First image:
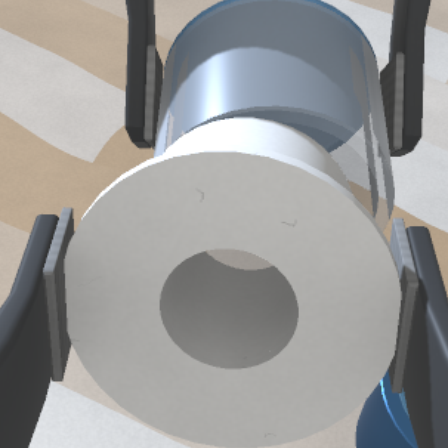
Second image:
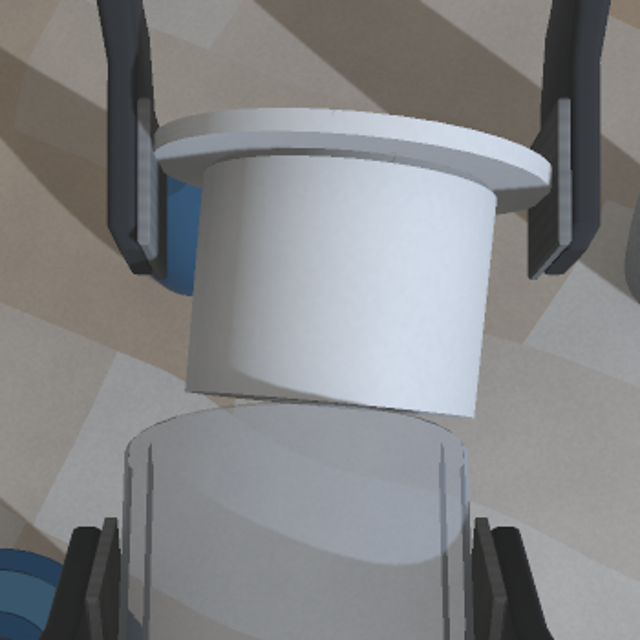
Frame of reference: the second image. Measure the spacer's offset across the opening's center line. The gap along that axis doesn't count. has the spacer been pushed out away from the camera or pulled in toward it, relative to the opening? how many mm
pulled in toward the camera, 1.9 mm

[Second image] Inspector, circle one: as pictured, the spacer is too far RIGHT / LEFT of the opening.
Right

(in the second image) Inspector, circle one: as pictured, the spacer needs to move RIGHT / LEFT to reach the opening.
Left

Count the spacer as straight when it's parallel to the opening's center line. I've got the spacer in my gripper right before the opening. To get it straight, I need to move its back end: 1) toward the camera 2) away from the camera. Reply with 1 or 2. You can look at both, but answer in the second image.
2

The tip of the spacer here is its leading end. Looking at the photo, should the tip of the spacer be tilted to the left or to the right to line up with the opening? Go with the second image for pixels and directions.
To the right.

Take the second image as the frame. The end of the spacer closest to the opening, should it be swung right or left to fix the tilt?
It should be swung right.

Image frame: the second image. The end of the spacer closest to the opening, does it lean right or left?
It leans left.
